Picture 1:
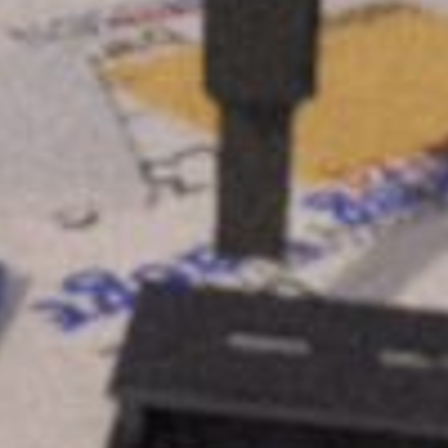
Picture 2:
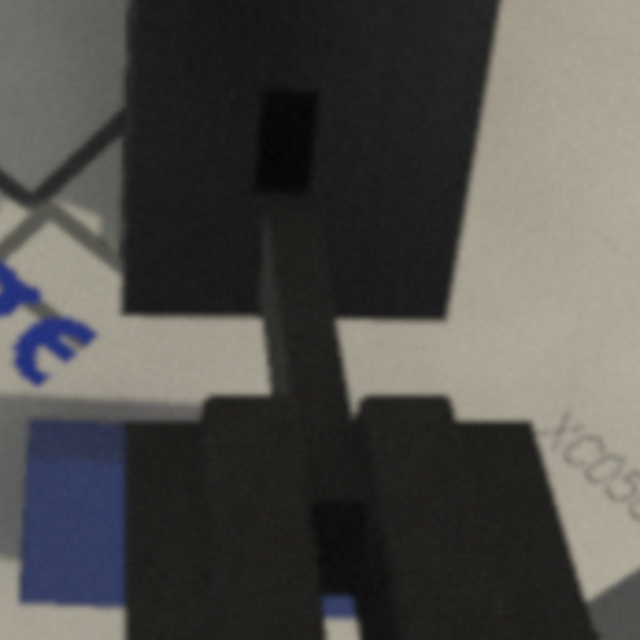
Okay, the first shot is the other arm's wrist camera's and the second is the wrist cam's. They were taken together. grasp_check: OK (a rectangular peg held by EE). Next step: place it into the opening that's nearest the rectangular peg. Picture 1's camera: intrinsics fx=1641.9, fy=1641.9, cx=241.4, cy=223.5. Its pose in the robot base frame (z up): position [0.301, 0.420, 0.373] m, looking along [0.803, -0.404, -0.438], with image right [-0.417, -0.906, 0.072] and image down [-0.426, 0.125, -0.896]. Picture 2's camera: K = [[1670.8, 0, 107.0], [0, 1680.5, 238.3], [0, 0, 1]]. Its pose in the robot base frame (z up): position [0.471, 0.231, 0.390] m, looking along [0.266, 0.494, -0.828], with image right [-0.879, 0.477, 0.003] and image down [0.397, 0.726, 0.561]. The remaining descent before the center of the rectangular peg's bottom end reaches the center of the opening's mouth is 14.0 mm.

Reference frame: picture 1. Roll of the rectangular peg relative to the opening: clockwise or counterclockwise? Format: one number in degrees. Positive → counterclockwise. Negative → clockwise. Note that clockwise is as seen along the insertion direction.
1

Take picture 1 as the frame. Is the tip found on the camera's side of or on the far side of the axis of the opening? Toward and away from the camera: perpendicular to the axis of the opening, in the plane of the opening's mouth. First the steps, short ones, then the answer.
Picture 1: tip at (250, 254), opening at (268, 339)
Picture 2: tip at (287, 254), opening at (286, 143)
Let g be the gap along the axis, d the offset away from picture 1's camera, and s the offset to the right in picture 1
s ≈ -3.9 mm
In picture 1 it looks 12.6 mm out along the axis: 0.87 g + 0.5 d = 12.6
In picture 2 it looks -1.7 mm across the axis (right is positive): -0.98 d + 0.19 s = -1.7
Solving: g = 13.9 mm, d = 1.0 mm
Answer: Far side

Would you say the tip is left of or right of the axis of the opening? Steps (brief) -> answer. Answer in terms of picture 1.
Tip at (250, 254), opening at (268, 339)
Gap along the axis ≈ 14.0 mm
Pushed straight in, it lands at (243, 334)
Its miss has a component of 24.8 px left
Scale that way ≈ 6.44 px/mm
Offset = 24.8 / 6.44 = 3.9 mm
Answer: Left
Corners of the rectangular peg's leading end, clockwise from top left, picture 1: (215, 244), (287, 249), (286, 263), (212, 258)
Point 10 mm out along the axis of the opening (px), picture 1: (273, 282)
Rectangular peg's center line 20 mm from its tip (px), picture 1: (255, 132)
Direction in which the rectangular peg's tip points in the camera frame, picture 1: [-0.03, 0.90, 0.43]
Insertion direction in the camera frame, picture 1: [-0.07, 0.90, 0.44]
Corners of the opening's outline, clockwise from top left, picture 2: (262, 89), (320, 90), (309, 194), (253, 193)
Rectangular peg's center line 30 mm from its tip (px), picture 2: (319, 478)
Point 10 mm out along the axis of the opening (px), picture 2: (295, 197)
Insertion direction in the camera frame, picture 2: [0.00, -0.56, 0.83]
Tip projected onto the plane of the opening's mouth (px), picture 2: (274, 176)

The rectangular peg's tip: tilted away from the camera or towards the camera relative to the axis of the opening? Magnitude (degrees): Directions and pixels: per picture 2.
Towards, 2°

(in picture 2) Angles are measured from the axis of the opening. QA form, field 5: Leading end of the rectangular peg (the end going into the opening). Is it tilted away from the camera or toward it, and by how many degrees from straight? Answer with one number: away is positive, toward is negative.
-2°
